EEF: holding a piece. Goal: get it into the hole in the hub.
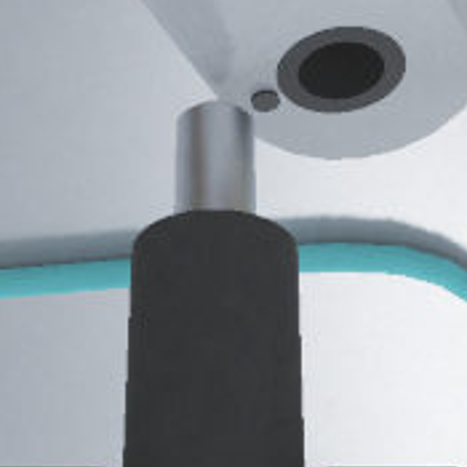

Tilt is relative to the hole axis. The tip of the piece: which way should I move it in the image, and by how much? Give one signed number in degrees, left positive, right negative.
4.8°

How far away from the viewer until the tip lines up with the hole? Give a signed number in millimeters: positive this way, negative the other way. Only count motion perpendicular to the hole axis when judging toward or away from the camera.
-1.2

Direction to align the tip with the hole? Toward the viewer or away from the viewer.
Toward

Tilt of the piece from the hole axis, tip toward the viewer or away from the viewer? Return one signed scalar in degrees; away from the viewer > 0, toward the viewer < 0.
-3.9

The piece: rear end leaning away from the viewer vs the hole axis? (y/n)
Yes
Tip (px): (215, 115)
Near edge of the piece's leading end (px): (212, 99)
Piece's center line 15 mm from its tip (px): (214, 307)
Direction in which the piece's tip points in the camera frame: [0.00, -0.80, 0.60]
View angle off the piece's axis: 54.8°
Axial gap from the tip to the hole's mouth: 1.6 mm
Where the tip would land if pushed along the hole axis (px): (213, 98)
